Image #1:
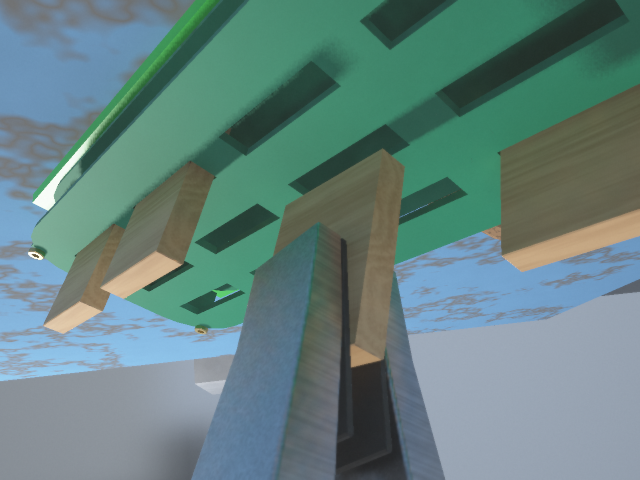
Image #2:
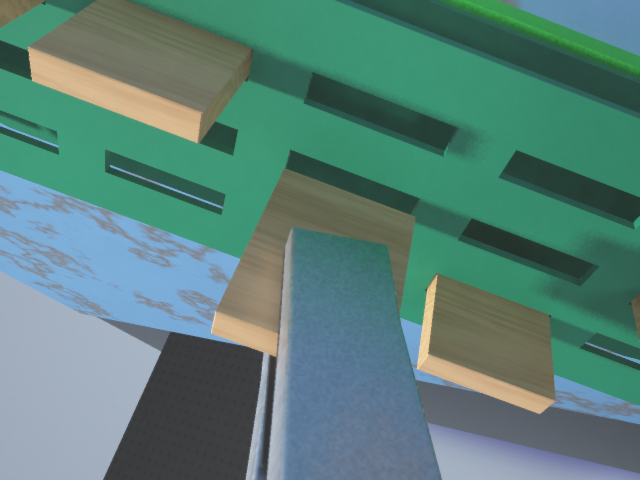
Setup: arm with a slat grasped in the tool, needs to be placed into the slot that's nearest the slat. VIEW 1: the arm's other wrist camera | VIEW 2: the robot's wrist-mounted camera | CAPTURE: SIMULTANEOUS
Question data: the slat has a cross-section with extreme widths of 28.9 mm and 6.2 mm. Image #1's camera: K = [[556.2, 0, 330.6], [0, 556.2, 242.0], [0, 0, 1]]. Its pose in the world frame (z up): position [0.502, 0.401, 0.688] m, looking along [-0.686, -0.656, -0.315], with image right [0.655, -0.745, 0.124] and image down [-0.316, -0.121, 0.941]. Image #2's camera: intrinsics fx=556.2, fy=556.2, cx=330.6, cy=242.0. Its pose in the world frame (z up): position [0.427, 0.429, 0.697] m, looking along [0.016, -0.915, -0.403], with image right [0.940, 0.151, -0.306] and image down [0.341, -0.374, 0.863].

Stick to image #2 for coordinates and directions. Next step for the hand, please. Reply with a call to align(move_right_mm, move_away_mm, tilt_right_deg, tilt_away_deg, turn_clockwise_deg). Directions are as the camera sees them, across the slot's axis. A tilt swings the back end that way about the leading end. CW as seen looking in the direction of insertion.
align(-0.1, -0.1, 0, 0, 0)
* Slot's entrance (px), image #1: (344, 166)
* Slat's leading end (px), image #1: (341, 186)
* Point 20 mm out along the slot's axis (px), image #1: (329, 245)
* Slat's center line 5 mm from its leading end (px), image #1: (337, 205)
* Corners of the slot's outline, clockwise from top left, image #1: (287, 184), (385, 123), (410, 145), (311, 200)
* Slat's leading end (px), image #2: (346, 202)
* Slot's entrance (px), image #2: (350, 186)
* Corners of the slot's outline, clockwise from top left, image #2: (290, 149), (421, 198), (408, 221), (283, 174)
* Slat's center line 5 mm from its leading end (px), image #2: (341, 217)
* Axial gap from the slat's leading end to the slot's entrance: 5.6 mm
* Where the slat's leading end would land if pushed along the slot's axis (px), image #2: (351, 186)
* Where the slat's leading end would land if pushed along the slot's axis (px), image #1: (345, 166)
